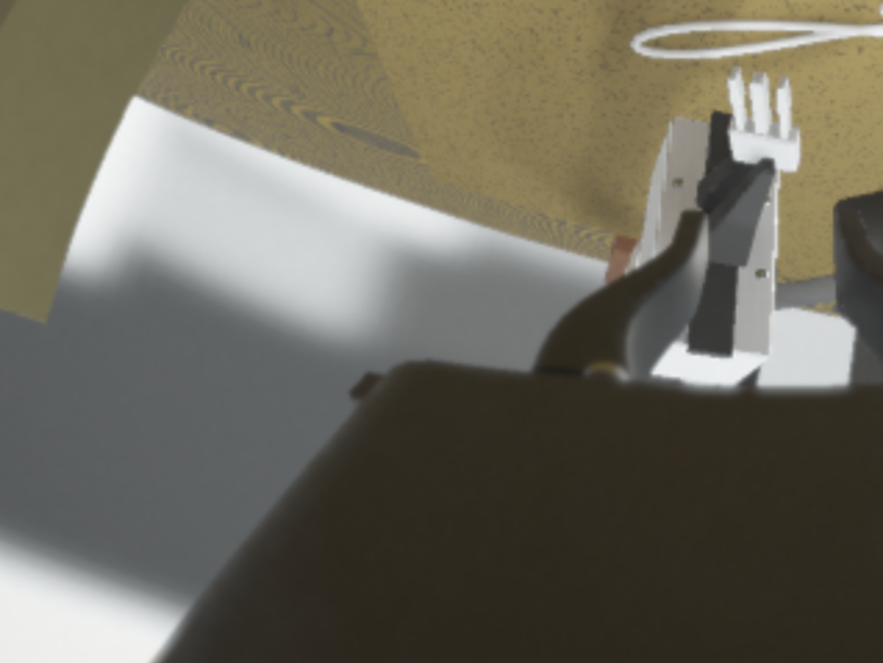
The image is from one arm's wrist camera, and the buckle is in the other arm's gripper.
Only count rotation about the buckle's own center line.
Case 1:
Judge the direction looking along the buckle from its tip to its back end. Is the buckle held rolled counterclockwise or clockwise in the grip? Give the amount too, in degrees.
13.2° clockwise
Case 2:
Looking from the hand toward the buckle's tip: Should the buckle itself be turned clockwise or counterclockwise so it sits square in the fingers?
Clockwise
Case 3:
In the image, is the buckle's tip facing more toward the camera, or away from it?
Toward
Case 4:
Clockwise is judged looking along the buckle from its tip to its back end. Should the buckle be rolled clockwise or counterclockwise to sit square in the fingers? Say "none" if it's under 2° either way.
Counterclockwise
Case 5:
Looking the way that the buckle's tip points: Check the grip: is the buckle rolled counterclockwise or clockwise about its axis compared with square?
Counterclockwise
